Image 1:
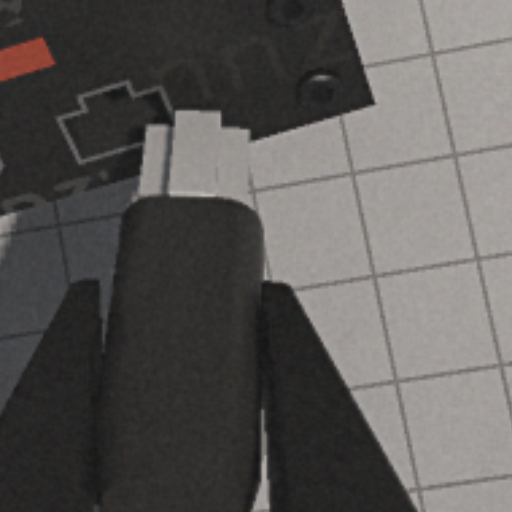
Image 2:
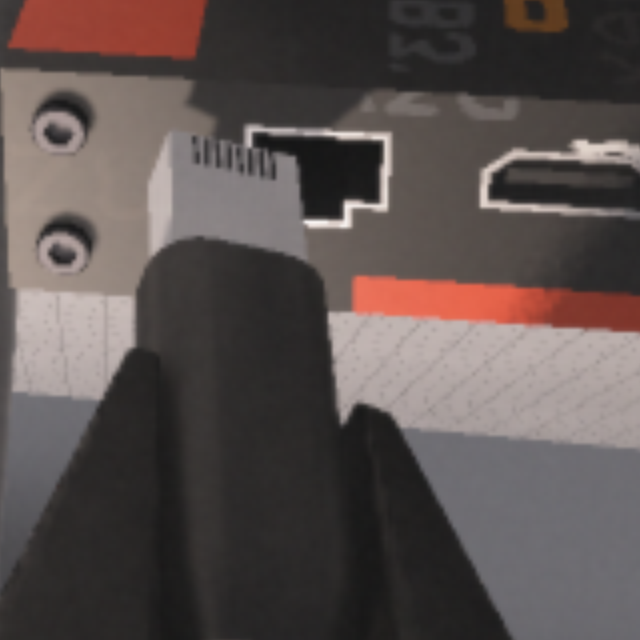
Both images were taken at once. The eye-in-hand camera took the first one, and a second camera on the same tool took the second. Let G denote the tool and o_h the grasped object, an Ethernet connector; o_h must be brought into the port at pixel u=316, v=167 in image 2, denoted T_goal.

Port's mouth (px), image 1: (119, 125)
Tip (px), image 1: (198, 149)
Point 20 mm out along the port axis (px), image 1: (134, 253)
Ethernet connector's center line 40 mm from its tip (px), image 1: (179, 416)
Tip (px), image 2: (221, 168)
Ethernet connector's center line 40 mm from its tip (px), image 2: (244, 544)
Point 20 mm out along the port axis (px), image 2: (306, 301)
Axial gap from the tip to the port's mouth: 5.0 mm
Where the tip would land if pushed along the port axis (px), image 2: (226, 138)
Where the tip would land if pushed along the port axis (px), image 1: (193, 119)

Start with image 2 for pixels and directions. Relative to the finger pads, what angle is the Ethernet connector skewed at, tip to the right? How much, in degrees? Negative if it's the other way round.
-3

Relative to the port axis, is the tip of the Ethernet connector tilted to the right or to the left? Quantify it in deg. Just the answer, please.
Left, 8°

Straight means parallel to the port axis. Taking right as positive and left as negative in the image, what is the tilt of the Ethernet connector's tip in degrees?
-8°

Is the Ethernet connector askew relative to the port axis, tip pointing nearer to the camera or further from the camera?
Nearer

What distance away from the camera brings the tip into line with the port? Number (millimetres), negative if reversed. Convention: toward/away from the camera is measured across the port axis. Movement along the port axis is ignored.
1.8

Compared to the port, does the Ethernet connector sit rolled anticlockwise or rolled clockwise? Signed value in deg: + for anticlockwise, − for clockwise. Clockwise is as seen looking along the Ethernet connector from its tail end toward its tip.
-17

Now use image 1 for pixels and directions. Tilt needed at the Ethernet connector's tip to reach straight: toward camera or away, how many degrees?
Toward, 7°
